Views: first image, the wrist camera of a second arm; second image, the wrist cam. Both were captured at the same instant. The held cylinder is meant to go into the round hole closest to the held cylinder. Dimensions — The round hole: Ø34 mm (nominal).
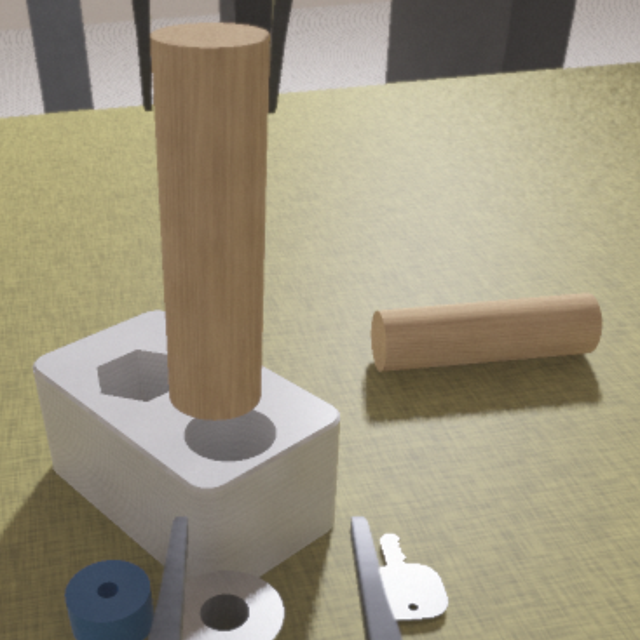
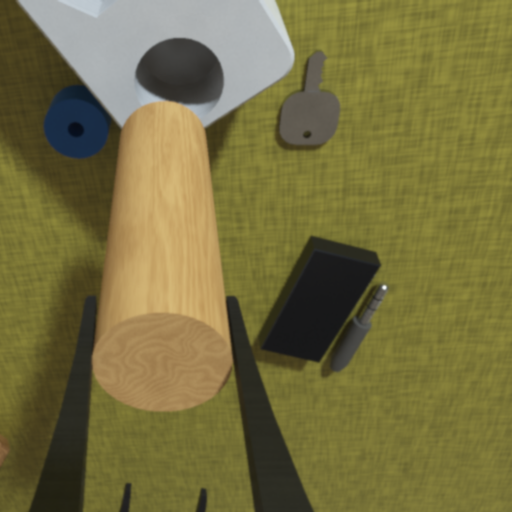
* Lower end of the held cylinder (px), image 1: (215, 394)
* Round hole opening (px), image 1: (230, 433)
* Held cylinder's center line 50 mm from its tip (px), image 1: (213, 254)
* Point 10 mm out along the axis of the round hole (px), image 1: (229, 410)
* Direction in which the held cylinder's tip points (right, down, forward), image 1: [0.00, 0.79, 0.61]
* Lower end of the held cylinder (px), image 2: (162, 141)
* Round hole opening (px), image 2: (178, 82)
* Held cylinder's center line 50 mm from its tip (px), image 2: (162, 217)
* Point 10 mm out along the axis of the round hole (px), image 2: (178, 93)
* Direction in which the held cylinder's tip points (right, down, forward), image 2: [0.03, -0.60, 0.80]
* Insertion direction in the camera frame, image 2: [0.07, -0.61, 0.79]
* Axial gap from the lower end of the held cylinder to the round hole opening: 25.2 mm
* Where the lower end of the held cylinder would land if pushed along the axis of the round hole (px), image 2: (165, 112)
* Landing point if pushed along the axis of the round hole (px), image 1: (218, 453)
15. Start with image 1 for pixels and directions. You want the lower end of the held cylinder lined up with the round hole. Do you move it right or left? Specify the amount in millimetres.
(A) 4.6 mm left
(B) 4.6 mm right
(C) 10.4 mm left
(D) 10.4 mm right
B
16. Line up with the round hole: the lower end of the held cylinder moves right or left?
Right
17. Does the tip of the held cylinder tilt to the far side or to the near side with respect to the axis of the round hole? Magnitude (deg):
Near side, 1°
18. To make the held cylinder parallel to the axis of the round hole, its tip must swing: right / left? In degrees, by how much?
Right, 2°
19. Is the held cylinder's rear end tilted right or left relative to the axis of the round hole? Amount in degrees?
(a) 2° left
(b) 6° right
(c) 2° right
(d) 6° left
c
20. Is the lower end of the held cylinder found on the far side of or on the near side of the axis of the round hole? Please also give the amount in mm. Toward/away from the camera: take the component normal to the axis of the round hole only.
Near side, 12.2 mm
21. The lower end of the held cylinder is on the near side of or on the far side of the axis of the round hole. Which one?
Near side
